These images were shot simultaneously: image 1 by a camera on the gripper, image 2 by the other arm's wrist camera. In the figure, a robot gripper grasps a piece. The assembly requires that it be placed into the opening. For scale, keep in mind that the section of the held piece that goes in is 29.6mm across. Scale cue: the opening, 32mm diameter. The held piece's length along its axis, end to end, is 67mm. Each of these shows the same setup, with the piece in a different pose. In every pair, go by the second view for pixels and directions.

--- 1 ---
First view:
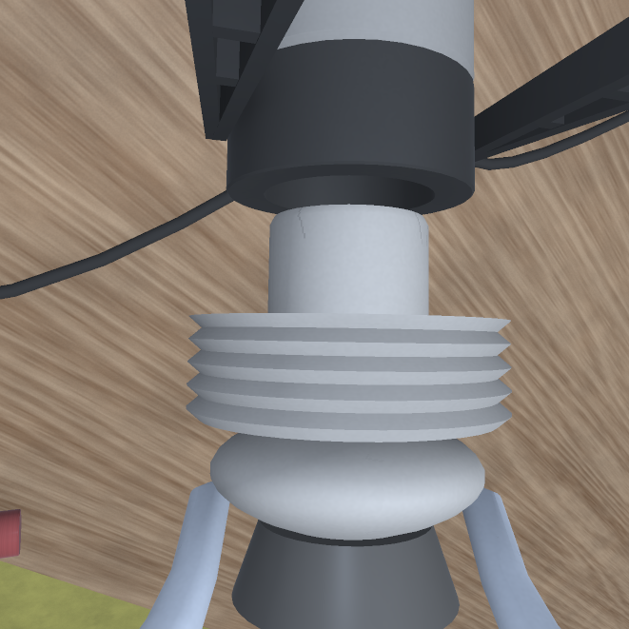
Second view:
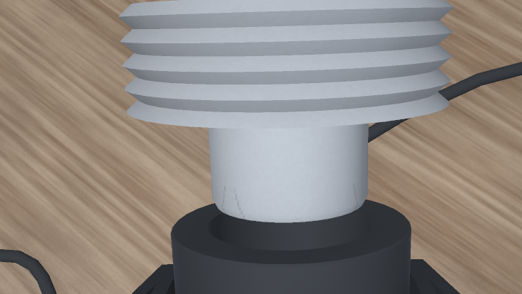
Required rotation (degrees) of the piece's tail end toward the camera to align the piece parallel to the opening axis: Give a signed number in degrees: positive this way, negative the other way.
0
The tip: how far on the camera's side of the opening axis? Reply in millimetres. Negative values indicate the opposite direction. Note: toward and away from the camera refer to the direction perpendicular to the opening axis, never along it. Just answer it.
0.0
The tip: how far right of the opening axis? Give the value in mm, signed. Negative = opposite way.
0.0
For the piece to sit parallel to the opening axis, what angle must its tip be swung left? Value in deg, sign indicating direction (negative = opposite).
0
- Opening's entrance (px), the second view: (290, 222)
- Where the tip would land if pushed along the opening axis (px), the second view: (290, 222)
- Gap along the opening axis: 4.4 mm

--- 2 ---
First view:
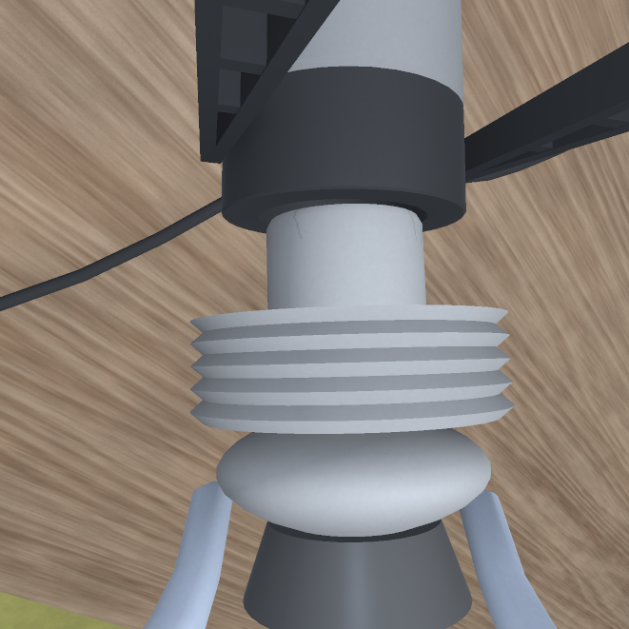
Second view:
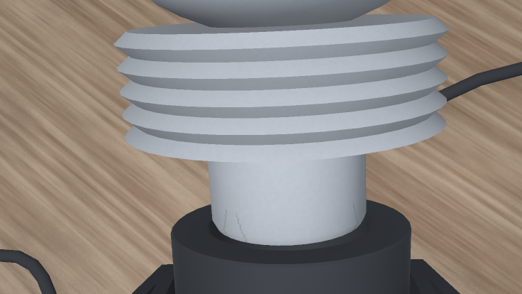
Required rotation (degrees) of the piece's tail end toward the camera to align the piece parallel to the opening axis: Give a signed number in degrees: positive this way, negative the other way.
-2
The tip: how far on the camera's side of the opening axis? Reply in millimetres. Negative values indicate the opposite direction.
-0.1
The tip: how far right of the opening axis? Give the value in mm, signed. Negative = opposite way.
-0.2
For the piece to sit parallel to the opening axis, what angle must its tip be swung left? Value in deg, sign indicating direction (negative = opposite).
1
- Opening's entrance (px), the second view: (290, 222)
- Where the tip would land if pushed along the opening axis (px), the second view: (289, 222)
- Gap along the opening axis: 0.7 mm

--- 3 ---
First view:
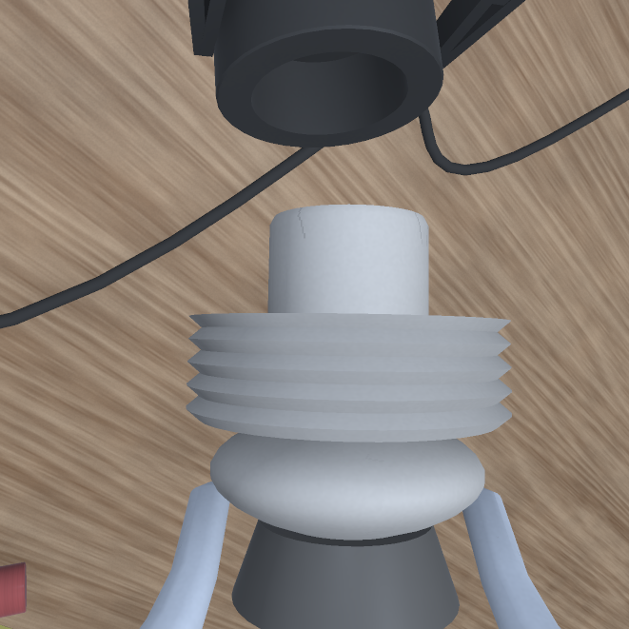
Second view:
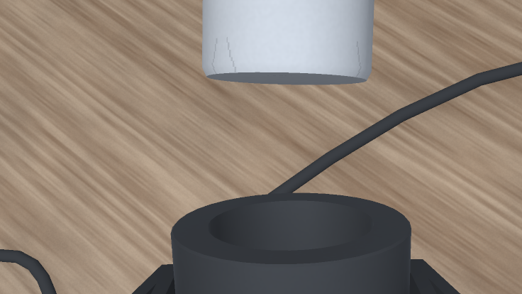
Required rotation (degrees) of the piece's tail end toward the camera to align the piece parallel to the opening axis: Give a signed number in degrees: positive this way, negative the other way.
9
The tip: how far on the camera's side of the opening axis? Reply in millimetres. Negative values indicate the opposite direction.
3.9
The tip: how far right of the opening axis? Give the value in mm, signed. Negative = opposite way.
-0.1
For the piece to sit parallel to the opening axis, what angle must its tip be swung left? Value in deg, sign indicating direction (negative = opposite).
-3
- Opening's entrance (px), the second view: (290, 222)
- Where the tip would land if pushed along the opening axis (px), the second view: (290, 228)
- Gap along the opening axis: 27.6 mm

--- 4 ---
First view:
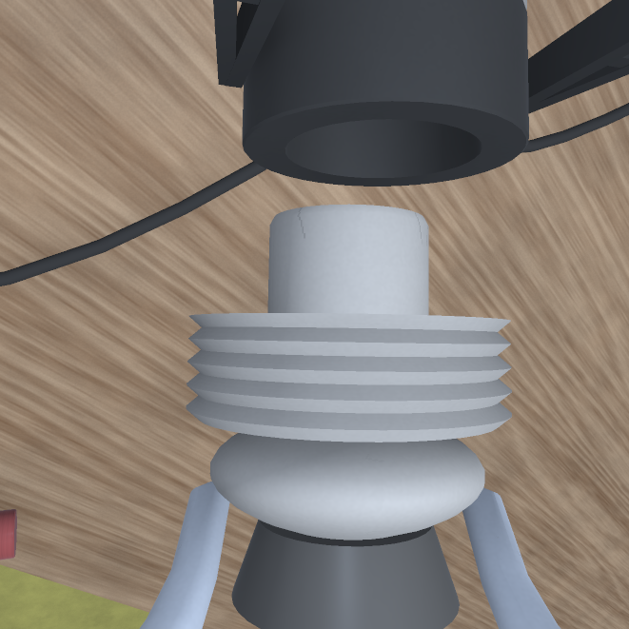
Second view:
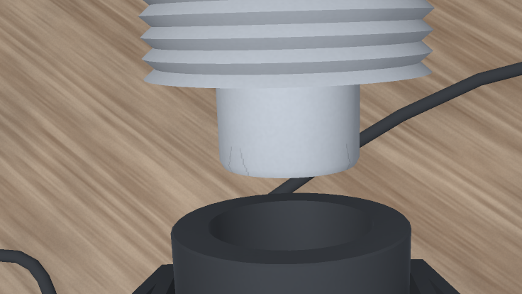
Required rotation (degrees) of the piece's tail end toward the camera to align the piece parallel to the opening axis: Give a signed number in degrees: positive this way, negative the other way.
0
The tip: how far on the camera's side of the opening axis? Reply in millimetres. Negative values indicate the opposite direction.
-15.6
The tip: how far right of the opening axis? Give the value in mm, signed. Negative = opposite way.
0.1
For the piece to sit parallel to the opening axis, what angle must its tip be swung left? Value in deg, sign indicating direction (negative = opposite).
0
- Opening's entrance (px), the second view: (290, 222)
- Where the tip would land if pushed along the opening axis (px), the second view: (290, 201)
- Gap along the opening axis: 8.5 mm

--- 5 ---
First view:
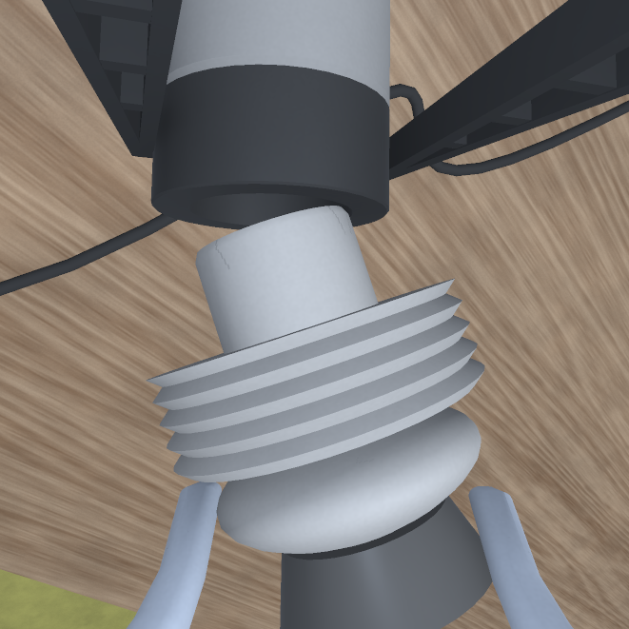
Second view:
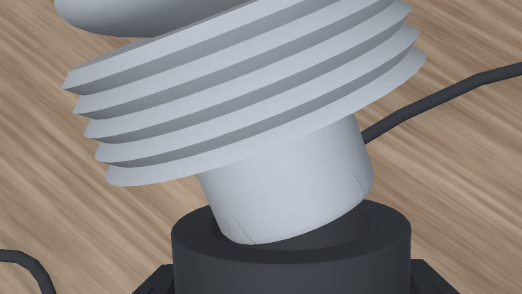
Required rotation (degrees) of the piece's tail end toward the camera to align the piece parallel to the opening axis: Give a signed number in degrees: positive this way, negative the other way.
-4
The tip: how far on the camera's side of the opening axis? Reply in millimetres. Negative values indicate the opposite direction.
6.3
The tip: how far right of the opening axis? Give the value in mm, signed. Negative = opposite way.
1.6
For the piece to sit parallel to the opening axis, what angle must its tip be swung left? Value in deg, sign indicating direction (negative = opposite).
19
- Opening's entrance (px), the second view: (290, 222)
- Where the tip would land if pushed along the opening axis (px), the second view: (299, 232)
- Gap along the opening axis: 5.2 mm

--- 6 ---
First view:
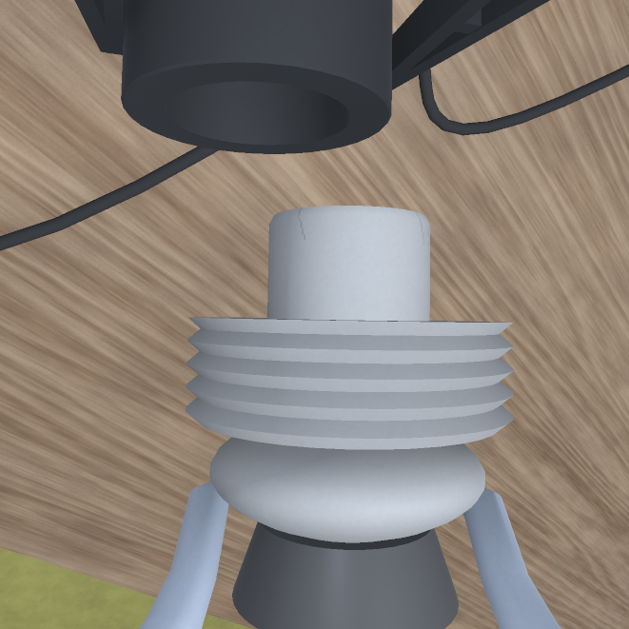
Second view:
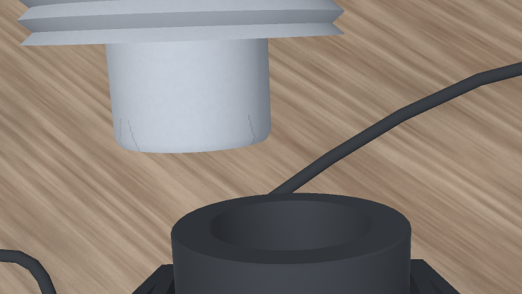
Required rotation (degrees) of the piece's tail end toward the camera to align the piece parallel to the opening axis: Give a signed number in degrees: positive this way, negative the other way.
1
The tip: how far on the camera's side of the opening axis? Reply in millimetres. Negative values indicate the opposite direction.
-4.5
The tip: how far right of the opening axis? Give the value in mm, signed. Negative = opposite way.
-17.8
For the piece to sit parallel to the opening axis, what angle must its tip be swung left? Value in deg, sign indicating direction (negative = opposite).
0
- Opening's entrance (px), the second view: (290, 222)
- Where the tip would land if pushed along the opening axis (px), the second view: (199, 220)
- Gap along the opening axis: 16.1 mm
